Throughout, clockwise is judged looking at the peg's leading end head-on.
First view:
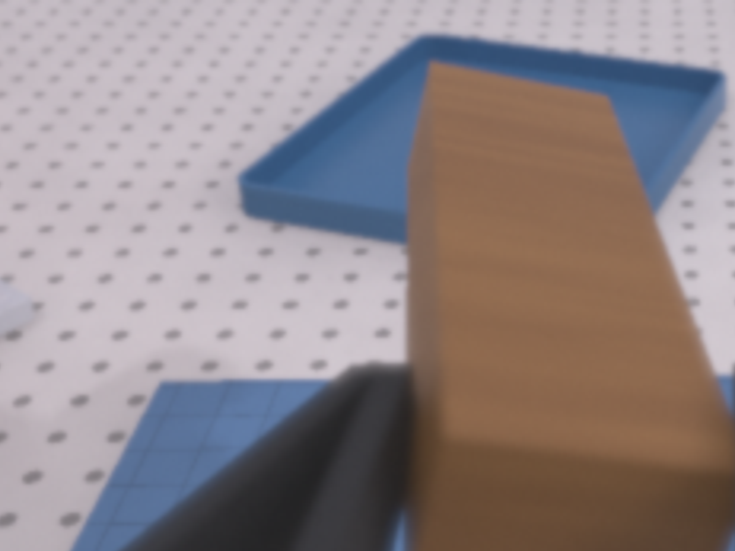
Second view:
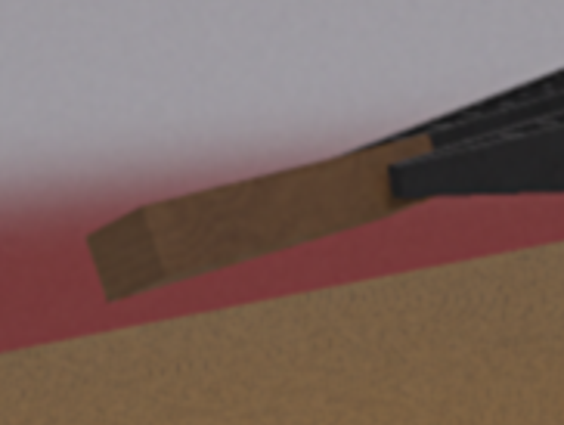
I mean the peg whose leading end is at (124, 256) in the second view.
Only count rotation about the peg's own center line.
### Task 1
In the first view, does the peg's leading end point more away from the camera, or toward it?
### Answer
away
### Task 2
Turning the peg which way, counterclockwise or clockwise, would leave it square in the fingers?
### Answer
clockwise
